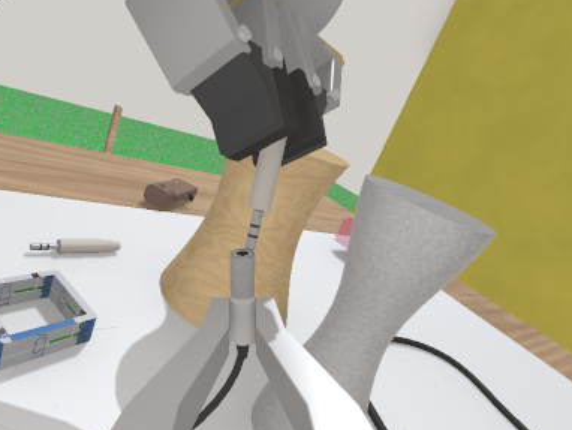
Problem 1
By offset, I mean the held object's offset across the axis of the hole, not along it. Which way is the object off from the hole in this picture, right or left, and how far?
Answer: Right, 2.6 mm
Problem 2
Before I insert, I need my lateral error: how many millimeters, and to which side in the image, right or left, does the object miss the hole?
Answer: 2.6 mm, right
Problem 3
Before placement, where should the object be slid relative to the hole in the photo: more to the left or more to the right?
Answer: It should be slid more to the left.
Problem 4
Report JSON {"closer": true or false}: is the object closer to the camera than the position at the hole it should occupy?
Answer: {"closer": false}
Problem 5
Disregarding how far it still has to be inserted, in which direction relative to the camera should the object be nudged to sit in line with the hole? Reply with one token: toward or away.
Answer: toward
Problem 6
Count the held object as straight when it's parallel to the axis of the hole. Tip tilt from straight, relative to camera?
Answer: 13° toward the camera.
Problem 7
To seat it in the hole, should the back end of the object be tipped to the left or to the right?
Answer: left
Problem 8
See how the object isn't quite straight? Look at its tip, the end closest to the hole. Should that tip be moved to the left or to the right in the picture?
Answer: Right
